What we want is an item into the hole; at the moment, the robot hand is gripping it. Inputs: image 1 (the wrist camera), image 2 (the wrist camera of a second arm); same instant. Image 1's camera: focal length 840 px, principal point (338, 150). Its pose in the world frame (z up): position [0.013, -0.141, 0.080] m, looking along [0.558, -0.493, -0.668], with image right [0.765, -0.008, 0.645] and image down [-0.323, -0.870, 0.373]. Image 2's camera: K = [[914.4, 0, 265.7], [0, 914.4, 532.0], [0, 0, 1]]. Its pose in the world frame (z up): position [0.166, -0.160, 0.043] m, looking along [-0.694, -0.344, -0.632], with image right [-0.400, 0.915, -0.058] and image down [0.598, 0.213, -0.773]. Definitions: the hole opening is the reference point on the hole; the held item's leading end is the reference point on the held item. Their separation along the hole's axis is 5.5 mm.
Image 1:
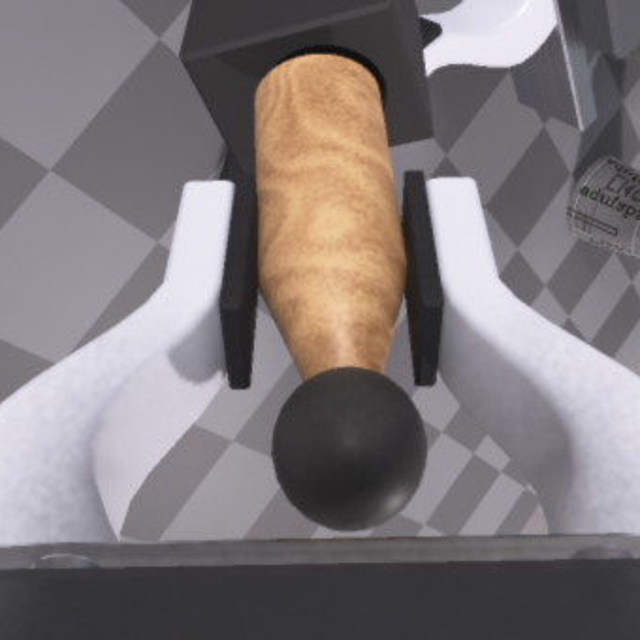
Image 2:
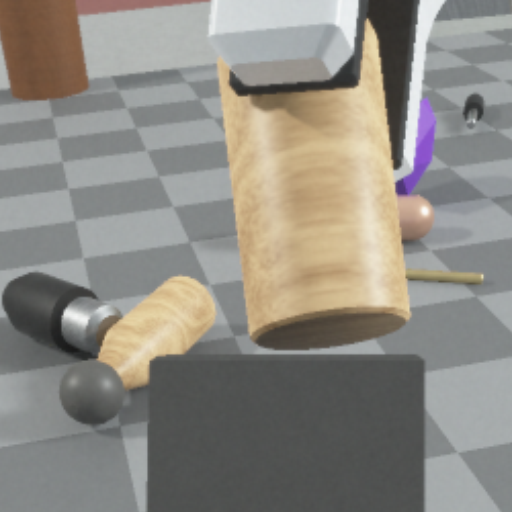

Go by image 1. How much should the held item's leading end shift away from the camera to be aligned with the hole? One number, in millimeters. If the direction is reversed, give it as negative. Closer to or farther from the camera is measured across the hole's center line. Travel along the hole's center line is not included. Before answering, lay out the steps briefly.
Image 1: leading end at (317, 98), hole at (325, 95)
Image 2: leading end at (330, 332), hole at (294, 382)
Let g be the gap along the axis, d the offset away from image 1's camera, and s the offset to the right in image 1
s ≈ -1.3 mm
In image 1 it looks 0.5 mm out along the axis: 0.62 g + 0.78 d + 0.01 s = 0.5
In image 2 it looks 5.4 mm out along the axis: 0.98 g - 0.07 d + 0.19 s = 5.4
Solving: g = 5.5 mm, d = -3.7 mm
Answer: 3.7

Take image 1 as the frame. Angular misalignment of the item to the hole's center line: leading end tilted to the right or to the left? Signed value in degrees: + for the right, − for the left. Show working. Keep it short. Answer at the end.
Leading end at (317, 98)
50 mm back along its center line: (348, 440)
If it were straight, that would be at (305, 416)
The difference has a component of 44.2 px to the right
At about 9.93 px/mm, that's 44.2 / 9.93 = 4.5 mm
Its tail end leans asin(4.5 / 50) = 5° that way, so its leading end points to the left
Answer: -5

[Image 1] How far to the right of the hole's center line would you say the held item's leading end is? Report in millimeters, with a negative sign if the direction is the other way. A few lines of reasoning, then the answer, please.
Leading end at (317, 98), hole at (325, 95)
Gap along the axis ≈ 5.5 mm
Pushed straight in, it lands at (317, 75)
Its miss has a component of 8.5 px to the left
Scale that way ≈ 6.72 px/mm
Offset = 8.5 / 6.72 = 1.3 mm
Answer: -1.3

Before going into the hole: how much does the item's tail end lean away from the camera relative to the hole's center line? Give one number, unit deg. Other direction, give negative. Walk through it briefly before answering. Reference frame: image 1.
Leading end at (317, 98)
50 mm back along its center line: (348, 440)
If it were straight, that would be at (305, 416)
The difference has a component of 27.1 px further from the camera
At about 5.18 px/mm, that's 27.1 / 5.18 = 5.2 mm
Its tail end leans asin(5.2 / 50) = 6° that way, so its leading end points nearer to the camera
Answer: 6
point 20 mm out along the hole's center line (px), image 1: (323, 189)
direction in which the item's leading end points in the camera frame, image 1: [-0.08, -0.74, 0.66]
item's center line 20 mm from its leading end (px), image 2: (308, 153)
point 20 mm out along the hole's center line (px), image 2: (296, 204)
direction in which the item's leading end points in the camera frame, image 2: [0.12, 0.99, 0.00]
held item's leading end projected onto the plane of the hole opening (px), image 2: (329, 382)
